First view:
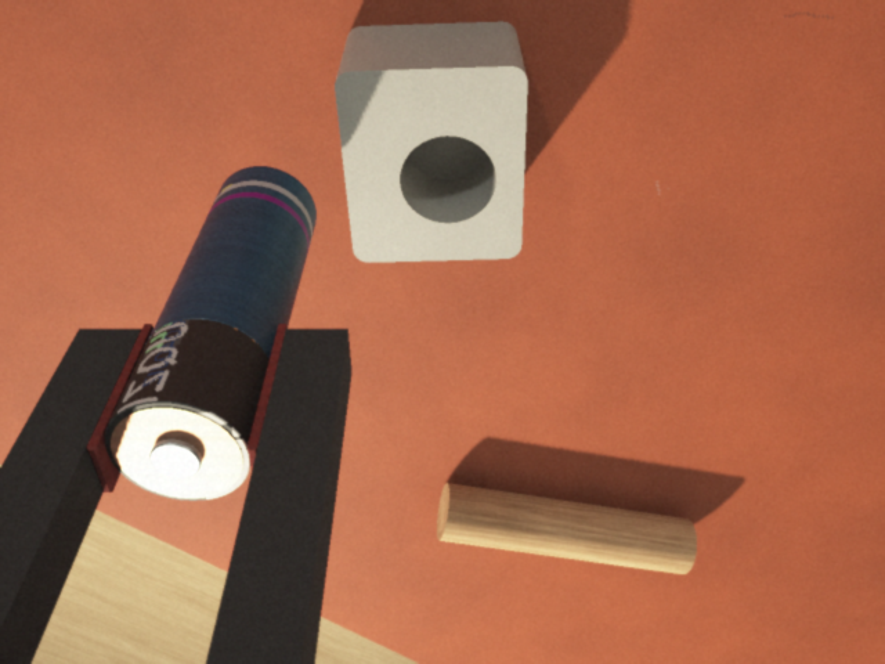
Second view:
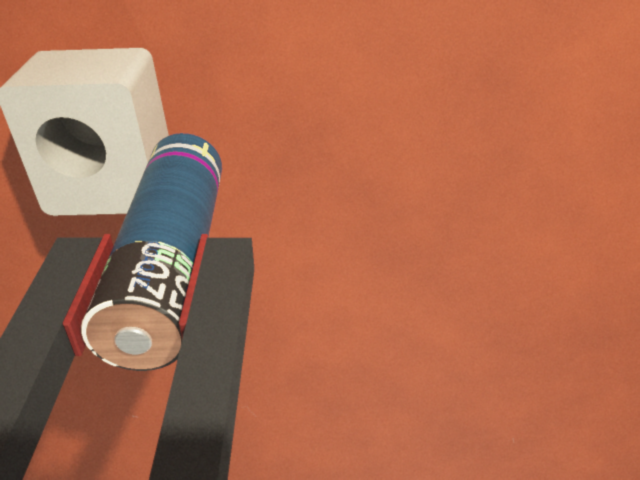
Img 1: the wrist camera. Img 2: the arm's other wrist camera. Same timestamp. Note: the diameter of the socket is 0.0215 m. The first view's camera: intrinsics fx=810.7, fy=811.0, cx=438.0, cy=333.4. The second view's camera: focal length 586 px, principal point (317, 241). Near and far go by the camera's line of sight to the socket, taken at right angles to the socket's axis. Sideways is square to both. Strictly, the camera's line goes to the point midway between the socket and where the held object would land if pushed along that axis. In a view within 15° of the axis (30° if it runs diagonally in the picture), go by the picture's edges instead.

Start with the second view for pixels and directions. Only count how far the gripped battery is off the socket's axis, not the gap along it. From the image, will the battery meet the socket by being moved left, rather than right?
Yes
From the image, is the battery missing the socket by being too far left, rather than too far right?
No
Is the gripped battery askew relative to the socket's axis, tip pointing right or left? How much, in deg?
1° left
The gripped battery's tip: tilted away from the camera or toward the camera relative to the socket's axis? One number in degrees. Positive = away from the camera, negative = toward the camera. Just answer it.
1
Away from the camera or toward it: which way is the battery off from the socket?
toward
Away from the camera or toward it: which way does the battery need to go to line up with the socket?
away
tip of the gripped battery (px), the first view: (267, 209)
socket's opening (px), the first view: (448, 181)
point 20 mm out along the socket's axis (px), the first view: (448, 227)
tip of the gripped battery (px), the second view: (186, 164)
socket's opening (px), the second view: (71, 148)
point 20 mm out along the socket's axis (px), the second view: (48, 182)
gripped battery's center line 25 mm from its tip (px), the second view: (172, 212)
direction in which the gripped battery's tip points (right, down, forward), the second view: [-0.02, -0.61, 0.79]
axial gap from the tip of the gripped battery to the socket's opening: 11.2 mm
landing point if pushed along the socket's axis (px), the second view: (193, 145)
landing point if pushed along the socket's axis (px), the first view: (275, 184)
